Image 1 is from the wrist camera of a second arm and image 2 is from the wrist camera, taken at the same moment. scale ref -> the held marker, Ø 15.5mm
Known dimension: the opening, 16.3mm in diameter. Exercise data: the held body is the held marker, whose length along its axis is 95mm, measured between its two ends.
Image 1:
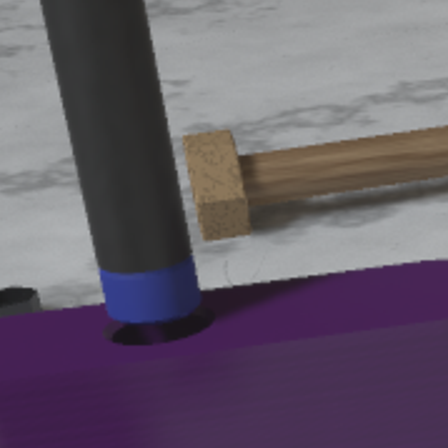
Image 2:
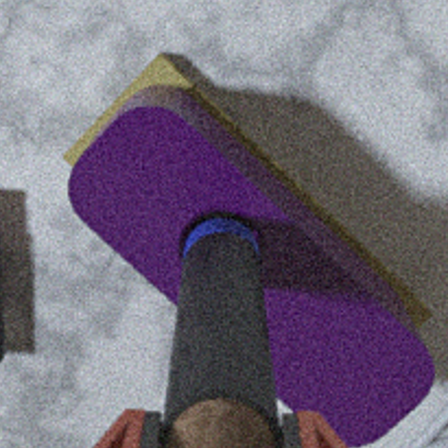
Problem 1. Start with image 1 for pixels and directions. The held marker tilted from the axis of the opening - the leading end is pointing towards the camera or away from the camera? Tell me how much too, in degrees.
0°

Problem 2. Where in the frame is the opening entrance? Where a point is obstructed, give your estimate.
(159, 324)

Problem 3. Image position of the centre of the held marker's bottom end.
(155, 310)

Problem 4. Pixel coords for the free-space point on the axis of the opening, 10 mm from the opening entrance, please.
(147, 268)

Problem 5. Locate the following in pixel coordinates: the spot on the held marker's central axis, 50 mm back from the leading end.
(94, 11)

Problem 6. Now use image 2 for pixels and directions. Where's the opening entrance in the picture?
(221, 249)

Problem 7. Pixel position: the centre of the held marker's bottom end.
(221, 252)

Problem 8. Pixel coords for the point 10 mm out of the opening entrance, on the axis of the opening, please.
(221, 265)

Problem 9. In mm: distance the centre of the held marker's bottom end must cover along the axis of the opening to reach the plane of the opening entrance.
2.5 mm

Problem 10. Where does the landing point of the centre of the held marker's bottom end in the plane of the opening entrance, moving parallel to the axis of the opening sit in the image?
(221, 248)

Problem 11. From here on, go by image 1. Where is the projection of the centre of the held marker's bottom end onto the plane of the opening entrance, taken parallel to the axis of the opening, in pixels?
(158, 324)
